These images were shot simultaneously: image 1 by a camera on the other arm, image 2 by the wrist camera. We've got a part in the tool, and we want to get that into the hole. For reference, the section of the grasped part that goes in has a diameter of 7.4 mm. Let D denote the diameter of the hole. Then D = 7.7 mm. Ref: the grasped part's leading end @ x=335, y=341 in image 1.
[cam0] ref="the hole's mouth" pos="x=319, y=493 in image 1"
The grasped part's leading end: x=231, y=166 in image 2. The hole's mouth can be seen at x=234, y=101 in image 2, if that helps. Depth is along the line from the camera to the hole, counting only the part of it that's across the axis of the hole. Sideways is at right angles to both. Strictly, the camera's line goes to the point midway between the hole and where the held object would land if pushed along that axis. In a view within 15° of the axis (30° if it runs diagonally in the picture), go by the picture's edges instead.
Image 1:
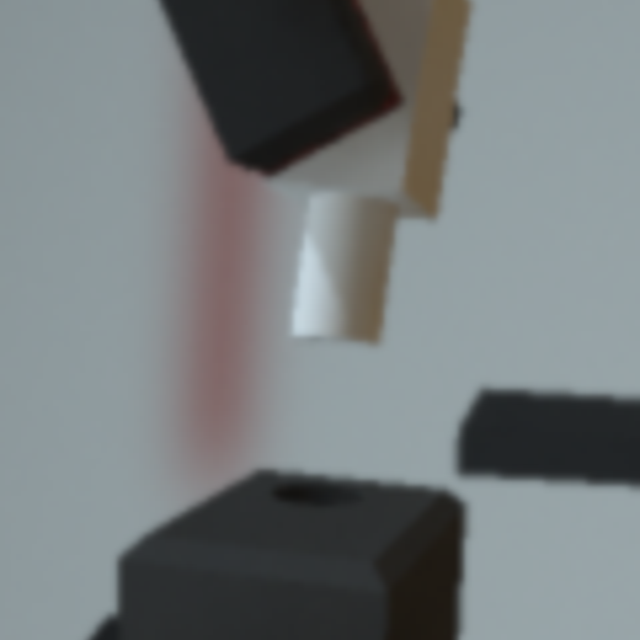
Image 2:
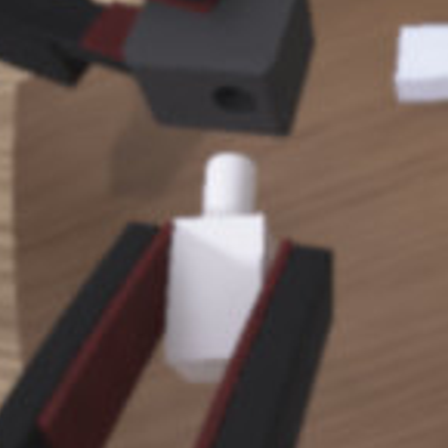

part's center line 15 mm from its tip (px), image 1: x=360, y=161
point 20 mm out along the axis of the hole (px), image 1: x=333, y=244
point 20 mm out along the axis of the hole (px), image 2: x=201, y=211
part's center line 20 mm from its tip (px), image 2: x=224, y=290
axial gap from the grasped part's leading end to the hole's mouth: 12.1 mm
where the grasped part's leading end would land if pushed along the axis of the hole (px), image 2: x=251, y=102
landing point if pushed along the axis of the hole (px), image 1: x=328, y=485
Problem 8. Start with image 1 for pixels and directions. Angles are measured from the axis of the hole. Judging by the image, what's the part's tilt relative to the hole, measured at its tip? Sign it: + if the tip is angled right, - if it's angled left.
-3°
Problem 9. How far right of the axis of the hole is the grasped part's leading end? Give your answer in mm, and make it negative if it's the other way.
0.8
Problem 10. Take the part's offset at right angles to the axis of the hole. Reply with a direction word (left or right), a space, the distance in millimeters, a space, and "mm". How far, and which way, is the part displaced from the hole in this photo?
right 0.8 mm
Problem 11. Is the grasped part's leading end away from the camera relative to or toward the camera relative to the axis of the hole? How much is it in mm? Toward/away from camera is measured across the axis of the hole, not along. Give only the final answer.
2.8 mm away
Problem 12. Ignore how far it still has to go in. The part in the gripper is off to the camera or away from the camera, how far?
Away from the camera, 2.8 mm.
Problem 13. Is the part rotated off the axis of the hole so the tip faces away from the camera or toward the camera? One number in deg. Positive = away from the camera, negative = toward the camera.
-10
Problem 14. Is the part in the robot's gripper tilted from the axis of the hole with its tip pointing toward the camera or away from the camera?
toward
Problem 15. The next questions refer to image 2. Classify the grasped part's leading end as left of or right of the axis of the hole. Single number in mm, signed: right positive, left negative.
2.7
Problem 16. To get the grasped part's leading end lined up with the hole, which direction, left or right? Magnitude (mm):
2.7 mm left
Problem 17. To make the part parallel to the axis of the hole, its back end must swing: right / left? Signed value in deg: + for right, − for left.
-10
